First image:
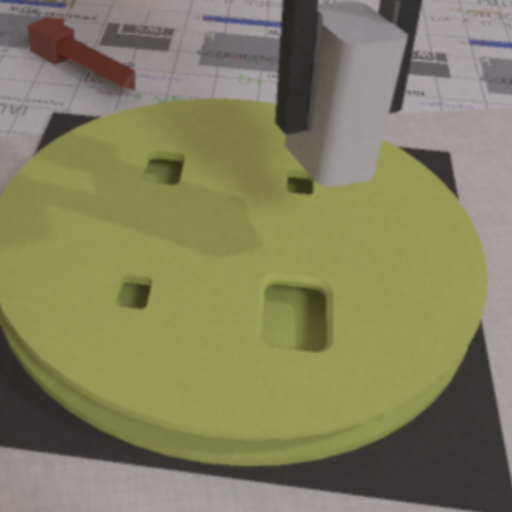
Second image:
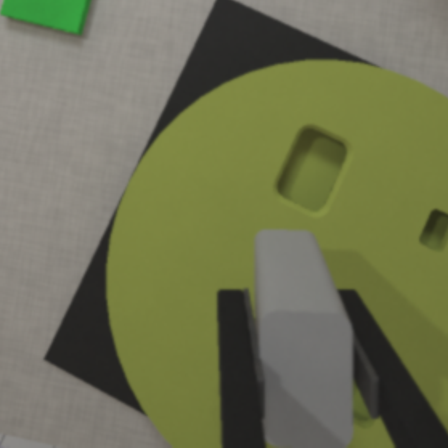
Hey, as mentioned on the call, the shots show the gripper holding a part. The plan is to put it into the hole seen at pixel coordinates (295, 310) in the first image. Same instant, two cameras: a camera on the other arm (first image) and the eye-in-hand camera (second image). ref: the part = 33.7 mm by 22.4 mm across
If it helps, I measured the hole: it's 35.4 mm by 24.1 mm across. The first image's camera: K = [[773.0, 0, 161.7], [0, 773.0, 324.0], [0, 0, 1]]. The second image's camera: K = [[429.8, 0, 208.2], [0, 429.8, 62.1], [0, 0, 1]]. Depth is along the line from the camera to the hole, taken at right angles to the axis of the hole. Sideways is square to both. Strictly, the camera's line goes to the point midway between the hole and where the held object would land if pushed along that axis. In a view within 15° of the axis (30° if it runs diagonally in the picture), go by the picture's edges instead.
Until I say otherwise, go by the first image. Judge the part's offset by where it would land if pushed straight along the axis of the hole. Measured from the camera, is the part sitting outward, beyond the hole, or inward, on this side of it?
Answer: Outward
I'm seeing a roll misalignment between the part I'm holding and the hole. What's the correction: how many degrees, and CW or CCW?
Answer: 26° CW
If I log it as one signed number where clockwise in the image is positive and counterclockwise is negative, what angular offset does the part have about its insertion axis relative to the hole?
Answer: -26°
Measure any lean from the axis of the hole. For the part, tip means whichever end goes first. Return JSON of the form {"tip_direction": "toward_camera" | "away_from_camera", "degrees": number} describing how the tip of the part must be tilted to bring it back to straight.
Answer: {"tip_direction": "away_from_camera", "degrees": 5}
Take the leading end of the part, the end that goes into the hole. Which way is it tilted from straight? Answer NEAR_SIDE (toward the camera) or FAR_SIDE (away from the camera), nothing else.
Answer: NEAR_SIDE
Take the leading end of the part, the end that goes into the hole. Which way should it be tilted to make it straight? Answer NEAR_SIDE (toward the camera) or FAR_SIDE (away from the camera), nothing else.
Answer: FAR_SIDE
